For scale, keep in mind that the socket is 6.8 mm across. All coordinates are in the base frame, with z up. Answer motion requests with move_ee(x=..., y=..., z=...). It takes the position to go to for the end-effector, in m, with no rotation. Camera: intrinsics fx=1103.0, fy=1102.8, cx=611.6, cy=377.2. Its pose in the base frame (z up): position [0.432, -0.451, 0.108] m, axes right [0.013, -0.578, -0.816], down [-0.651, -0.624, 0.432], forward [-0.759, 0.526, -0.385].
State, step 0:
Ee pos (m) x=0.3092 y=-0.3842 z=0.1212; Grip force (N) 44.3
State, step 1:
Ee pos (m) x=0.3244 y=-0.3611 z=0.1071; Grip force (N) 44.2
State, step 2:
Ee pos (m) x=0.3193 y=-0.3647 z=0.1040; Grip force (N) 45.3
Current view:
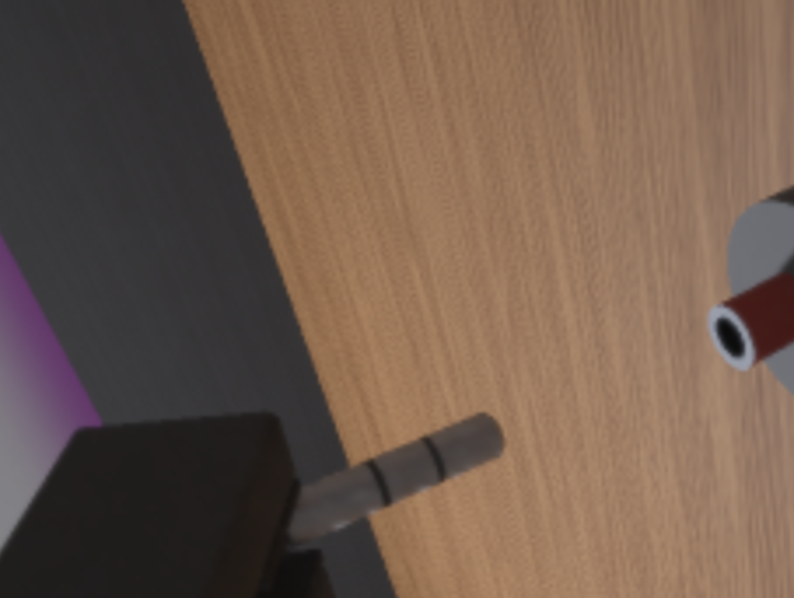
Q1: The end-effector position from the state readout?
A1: x=0.3193 y=-0.3647 z=0.1040
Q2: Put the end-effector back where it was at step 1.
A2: move_ee(x=0.3244, y=-0.3611, z=0.1071)
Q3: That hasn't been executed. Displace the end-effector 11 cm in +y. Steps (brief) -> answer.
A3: Now at x=0.3193 y=-0.3647 z=0.1040
Move by x=0.0000 y=0.1100 z=0.0000
x: 0.3193 + 0.0000 = 0.3193
y: -0.3647 + 0.1100 = -0.2547
z: 0.1040 + 0.0000 = 0.1040
Final answer: move_ee(x=0.3193, y=-0.2547, z=0.1040)
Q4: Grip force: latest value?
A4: 45.3 N
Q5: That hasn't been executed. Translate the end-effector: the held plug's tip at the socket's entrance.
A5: move_ee(x=0.3147, y=-0.3660, z=0.0653)
